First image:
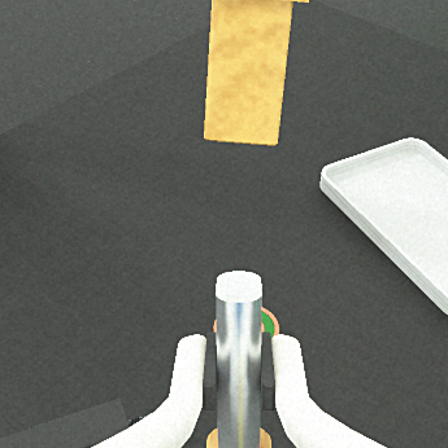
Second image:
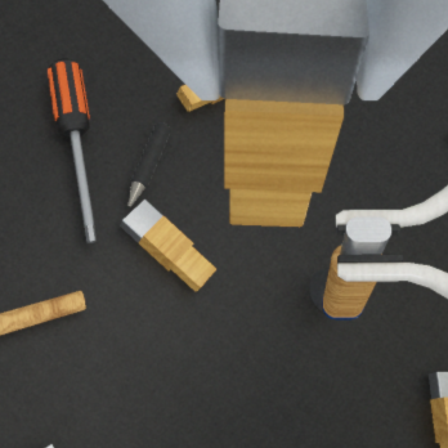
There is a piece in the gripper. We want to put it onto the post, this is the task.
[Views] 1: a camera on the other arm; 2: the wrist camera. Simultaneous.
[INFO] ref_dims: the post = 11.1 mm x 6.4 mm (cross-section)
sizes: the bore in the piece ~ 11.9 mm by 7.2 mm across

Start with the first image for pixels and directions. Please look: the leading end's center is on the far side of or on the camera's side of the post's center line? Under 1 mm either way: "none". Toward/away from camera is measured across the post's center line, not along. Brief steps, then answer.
The first image: leading end at [240, 128], post at [238, 286]
The second image: leading end at [266, 202], post at [368, 229]
Let g be the gap along the axis, d the offset away from the first image's camera, and s the offset to the right in the first image
s ≈ 0.3 mm
In the first image it looks 25.8 mm out along the axis: 0.92 g + 0.4 d = 25.8
In the second image it looks -22.9 mm across the axis (right is positive): -0.93 d - 0.36 s = -22.9
Solving: g = 17.4 mm, d = 24.5 mm
Answer: far side

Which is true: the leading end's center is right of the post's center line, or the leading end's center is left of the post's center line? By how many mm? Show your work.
Leading end at [240, 128], post at [238, 286]
Gap along the axis ≈ 17.5 mm
Pushed straight on, it lands at [240, 229]
Its miss has a component of 1.6 px right
Scale that way ≈ 6.36 px/mm
Offset = 1.6 / 6.36 = 0.3 mm
Answer: right, 0.3 mm

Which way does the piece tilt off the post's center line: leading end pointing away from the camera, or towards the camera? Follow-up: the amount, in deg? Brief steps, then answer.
If it were straight, the piece would be seen about 78° from end-on
It's seen about 73° from end-on
Its tail end leans 78 - 73 = 5° towards the camera, so its leading end points away from the camera
Answer: away, 5°

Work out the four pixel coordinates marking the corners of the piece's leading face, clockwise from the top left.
[207, 111], [273, 117], [277, 146], [203, 140]

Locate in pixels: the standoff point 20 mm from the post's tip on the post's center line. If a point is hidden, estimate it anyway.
[238, 147]

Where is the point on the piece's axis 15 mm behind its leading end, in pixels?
[248, 33]

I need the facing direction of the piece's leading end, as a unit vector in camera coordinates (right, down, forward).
[-0.08, 0.87, 0.48]

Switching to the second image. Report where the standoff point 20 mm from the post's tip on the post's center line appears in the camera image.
[379, 199]

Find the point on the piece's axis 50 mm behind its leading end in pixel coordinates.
[286, 60]

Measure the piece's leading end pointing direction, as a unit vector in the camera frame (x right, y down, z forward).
[-0.09, 0.54, 0.83]

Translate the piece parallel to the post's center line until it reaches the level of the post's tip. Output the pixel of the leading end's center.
[269, 227]
